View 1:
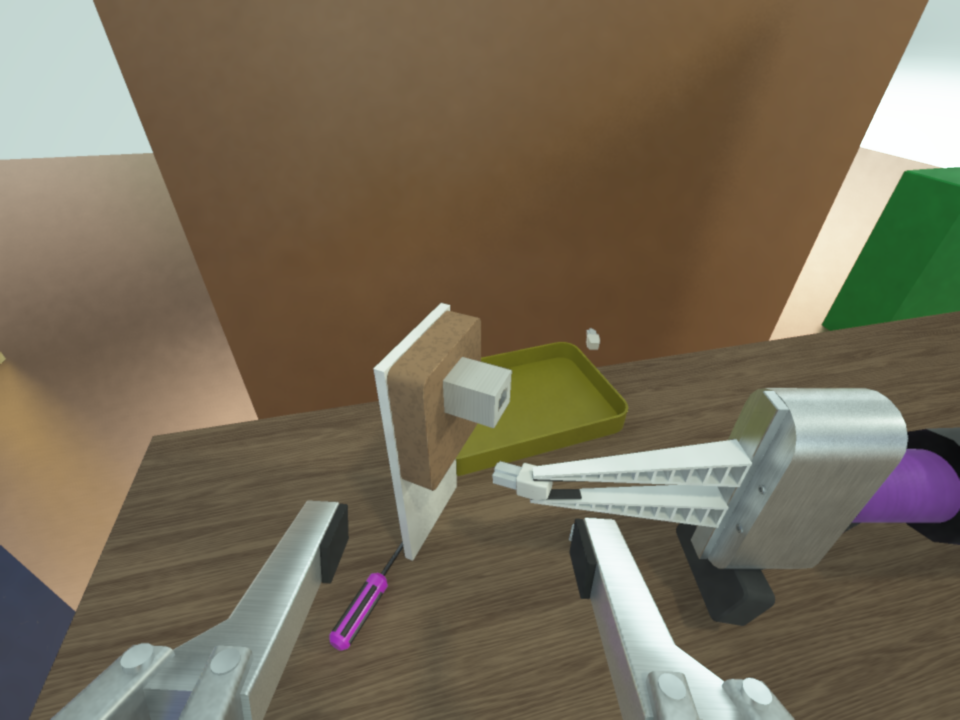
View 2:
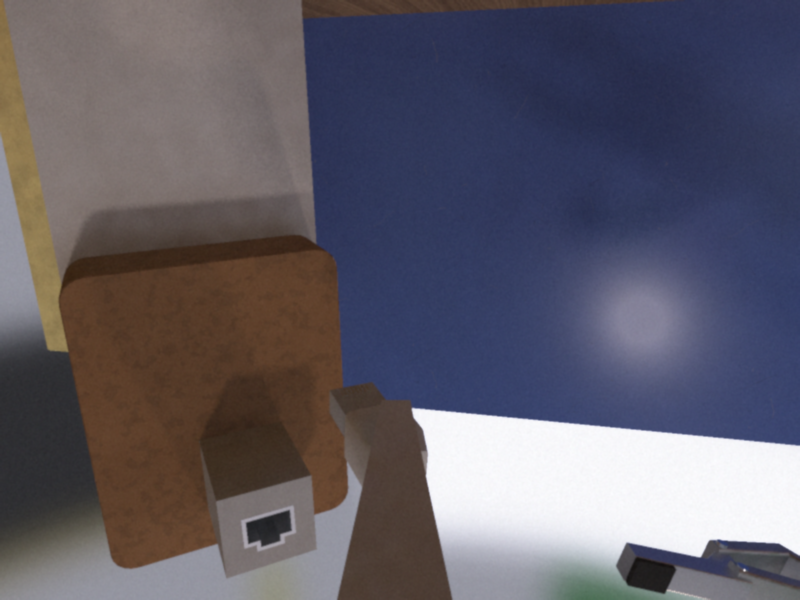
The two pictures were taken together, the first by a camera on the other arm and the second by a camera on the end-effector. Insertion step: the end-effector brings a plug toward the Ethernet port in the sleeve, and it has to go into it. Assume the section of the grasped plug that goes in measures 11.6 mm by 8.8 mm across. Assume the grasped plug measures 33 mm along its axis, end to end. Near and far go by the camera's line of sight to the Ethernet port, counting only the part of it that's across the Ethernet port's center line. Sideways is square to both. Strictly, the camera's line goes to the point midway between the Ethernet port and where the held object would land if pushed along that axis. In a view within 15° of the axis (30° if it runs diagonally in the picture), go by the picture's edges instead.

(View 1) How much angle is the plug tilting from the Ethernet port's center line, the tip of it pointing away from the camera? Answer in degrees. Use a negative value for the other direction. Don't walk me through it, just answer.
4
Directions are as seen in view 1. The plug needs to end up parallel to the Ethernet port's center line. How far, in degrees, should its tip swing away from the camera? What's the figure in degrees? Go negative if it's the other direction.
-4
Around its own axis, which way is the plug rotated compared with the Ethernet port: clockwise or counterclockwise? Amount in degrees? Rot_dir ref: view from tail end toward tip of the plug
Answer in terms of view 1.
2 degrees clockwise
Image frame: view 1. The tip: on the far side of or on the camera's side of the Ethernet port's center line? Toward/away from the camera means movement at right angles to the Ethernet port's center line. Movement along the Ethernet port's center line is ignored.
far side
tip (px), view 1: (496, 472)
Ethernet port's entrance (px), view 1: (502, 399)
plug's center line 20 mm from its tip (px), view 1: (528, 480)
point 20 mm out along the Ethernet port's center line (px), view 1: (535, 408)
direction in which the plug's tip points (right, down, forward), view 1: [-0.91, -0.16, 0.38]
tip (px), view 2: (350, 396)
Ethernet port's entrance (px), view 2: (269, 526)
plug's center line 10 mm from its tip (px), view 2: (365, 417)
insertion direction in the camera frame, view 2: [-0.42, -0.28, 0.86]
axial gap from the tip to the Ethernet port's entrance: 6.5 mm
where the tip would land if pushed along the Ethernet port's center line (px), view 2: (342, 386)
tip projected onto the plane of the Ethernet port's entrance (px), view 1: (486, 468)
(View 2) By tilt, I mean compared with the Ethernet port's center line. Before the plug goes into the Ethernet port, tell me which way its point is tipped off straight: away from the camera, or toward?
Toward
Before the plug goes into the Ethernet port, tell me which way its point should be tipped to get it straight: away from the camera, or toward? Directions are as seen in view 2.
Away
